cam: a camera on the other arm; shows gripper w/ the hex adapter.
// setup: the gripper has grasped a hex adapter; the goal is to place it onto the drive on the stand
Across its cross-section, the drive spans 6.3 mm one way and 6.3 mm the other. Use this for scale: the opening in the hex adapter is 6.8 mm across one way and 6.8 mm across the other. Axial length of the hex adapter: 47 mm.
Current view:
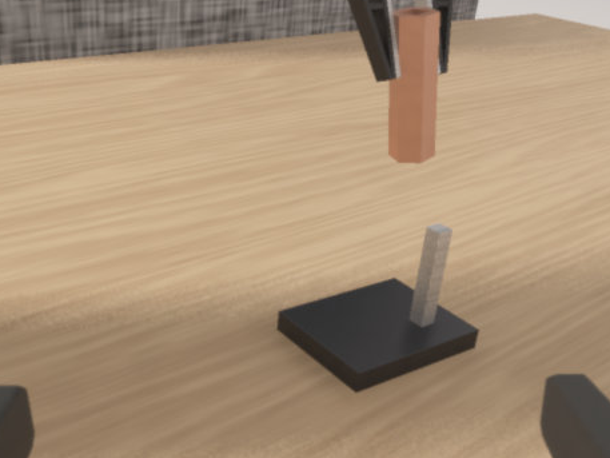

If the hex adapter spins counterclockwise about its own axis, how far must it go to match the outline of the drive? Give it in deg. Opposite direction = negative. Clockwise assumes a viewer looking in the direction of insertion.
-10
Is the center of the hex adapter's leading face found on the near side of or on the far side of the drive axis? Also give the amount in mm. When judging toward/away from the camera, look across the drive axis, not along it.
Far side, 15.4 mm
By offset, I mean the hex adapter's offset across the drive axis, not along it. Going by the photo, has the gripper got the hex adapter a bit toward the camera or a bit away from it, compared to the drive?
A bit away from the camera, 15.4 mm.
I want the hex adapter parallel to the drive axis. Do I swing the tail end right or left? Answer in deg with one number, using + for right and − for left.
+8
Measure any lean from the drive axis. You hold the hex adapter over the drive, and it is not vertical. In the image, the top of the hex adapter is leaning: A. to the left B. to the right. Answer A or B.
A
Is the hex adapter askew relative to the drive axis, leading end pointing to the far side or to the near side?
Far side
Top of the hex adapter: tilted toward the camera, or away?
Toward
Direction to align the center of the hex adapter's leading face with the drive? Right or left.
Right
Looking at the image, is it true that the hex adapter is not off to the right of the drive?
Yes
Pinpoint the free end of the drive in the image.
(439, 228)
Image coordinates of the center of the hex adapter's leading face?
(411, 156)
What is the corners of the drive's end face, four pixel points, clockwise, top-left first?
(426, 226), (439, 223), (453, 230), (439, 233)
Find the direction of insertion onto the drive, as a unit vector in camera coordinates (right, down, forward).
[-0.08, 0.88, 0.48]
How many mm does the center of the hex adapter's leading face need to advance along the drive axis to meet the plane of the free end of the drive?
18.1 mm
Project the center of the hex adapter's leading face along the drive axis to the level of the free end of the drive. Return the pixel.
(403, 205)
